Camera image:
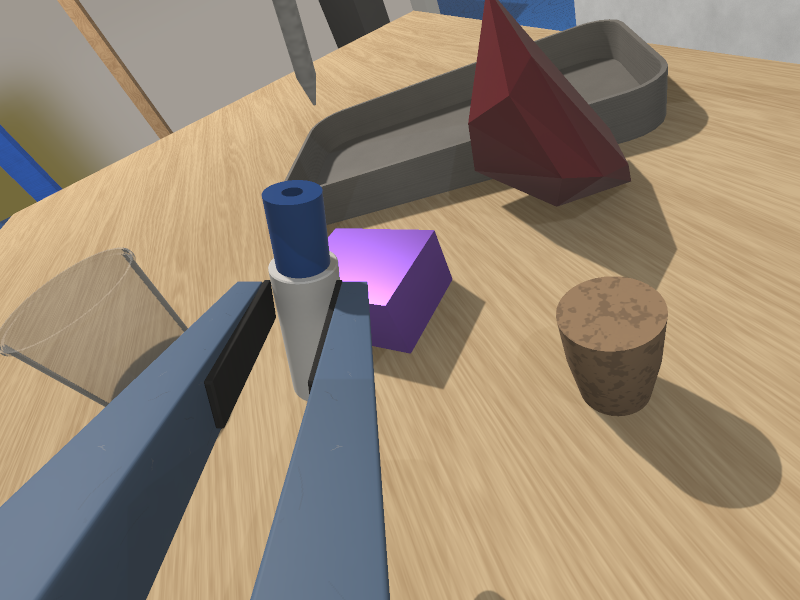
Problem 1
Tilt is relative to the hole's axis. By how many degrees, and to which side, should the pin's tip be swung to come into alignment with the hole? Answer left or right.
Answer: 10.5 degrees, left

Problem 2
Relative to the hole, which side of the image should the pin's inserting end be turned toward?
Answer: Left

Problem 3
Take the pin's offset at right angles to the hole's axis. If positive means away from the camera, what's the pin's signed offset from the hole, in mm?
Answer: +8.9 mm

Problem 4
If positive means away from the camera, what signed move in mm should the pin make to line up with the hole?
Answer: -8.9 mm

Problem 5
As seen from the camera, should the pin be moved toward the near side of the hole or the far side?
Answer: near

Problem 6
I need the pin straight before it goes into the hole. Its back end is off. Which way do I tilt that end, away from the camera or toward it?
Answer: Away from the camera.

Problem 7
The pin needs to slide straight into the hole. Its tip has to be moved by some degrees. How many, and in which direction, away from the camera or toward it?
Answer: 10.5 degrees, toward the camera.

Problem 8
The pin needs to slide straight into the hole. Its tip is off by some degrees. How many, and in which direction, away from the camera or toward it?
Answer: 10.5 degrees, away from the camera.

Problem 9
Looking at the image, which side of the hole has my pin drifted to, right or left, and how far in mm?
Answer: Right, 5.8 mm

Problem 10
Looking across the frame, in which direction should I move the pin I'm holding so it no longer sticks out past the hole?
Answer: To the left.
